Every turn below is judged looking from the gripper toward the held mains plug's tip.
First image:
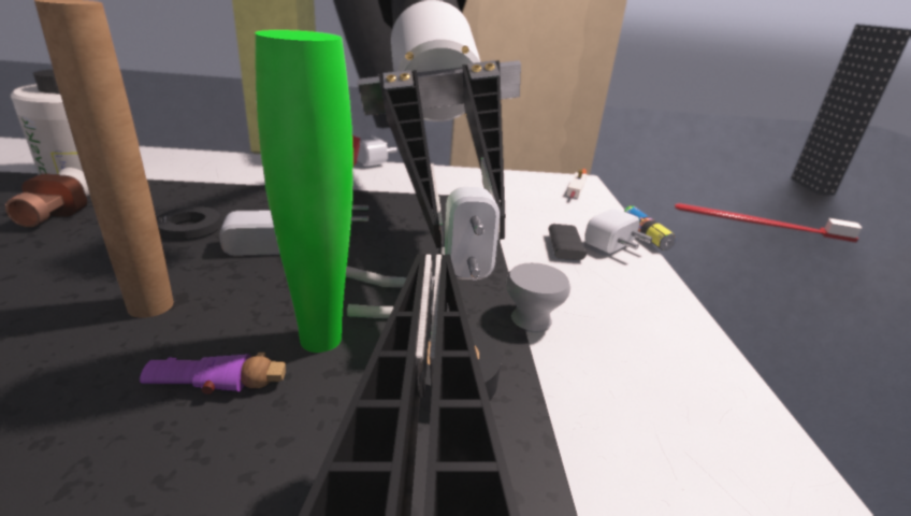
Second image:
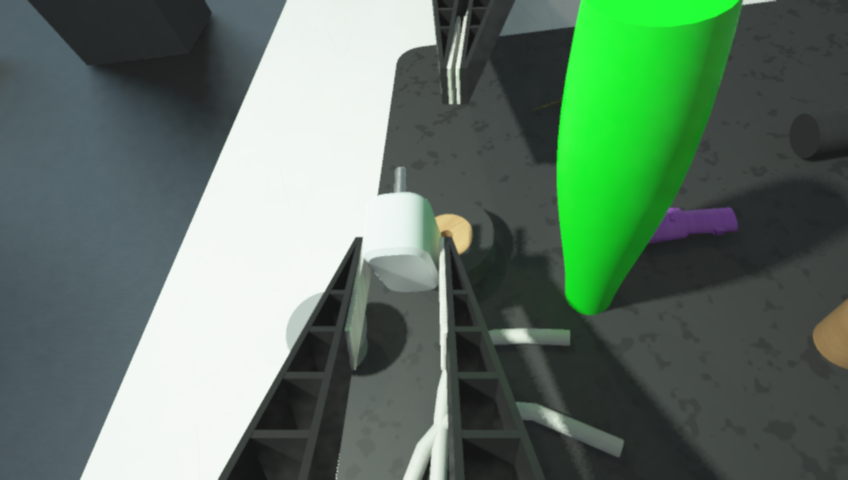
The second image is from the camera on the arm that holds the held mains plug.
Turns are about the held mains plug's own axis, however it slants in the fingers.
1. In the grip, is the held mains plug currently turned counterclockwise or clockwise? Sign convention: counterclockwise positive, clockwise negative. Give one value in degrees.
+10
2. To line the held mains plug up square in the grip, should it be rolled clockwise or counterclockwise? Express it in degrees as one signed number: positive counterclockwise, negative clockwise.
-10
